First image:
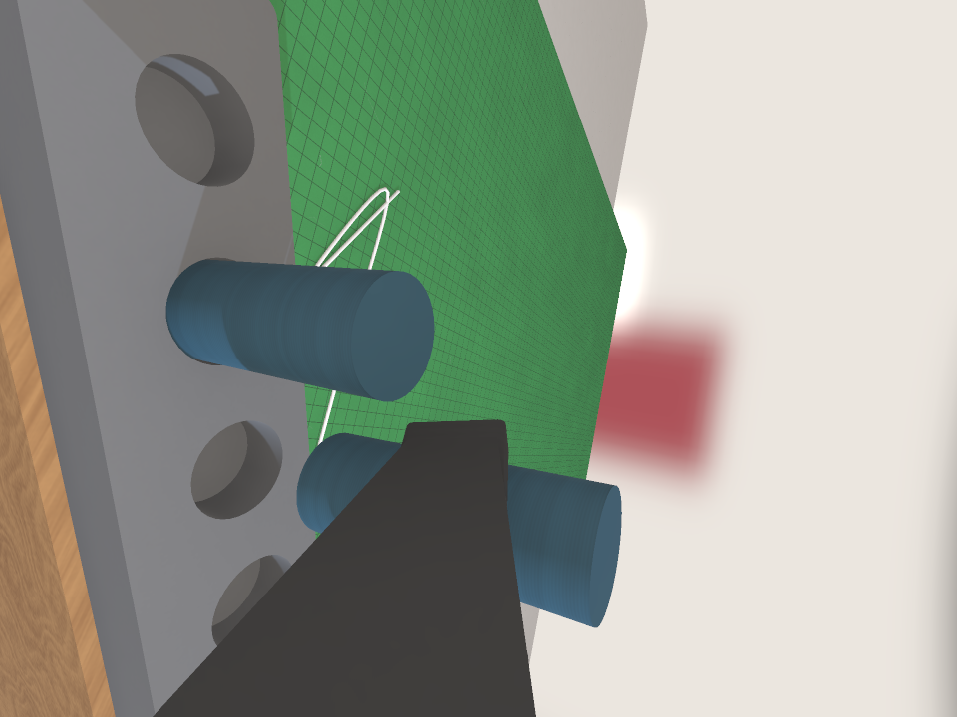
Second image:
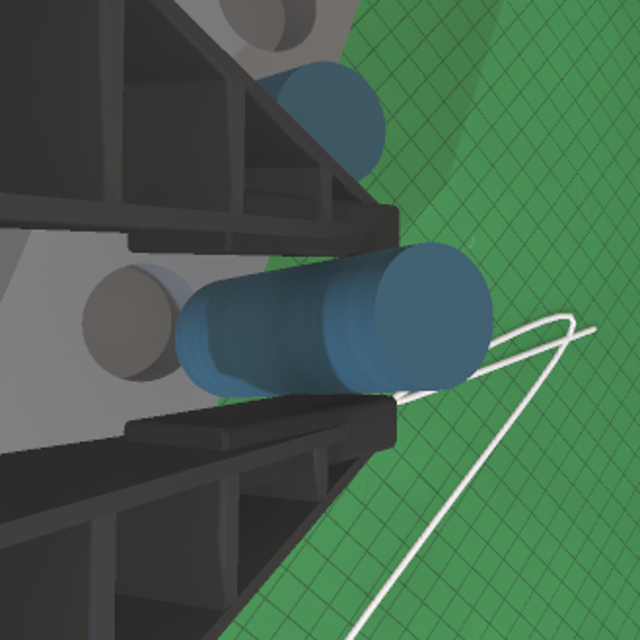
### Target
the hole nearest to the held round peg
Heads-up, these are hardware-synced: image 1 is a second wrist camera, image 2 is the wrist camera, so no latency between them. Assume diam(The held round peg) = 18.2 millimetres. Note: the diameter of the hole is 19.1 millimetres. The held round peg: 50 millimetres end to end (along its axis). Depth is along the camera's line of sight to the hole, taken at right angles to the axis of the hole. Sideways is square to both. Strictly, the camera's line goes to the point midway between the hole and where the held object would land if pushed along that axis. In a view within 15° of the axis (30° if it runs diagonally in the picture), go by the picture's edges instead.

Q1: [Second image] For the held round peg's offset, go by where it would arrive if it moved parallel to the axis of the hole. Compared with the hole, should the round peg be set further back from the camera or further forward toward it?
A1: Further forward
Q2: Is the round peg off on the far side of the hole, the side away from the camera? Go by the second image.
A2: Yes
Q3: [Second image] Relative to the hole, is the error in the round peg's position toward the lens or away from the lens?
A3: Away from the lens
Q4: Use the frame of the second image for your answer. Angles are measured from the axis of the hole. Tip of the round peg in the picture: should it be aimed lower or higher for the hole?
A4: higher
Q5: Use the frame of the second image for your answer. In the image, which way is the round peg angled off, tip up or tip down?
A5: Tip down
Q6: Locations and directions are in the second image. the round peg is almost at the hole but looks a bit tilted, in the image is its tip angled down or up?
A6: its tip is angled down.
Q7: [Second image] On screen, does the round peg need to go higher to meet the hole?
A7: Yes
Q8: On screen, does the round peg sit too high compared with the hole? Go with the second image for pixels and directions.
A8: No
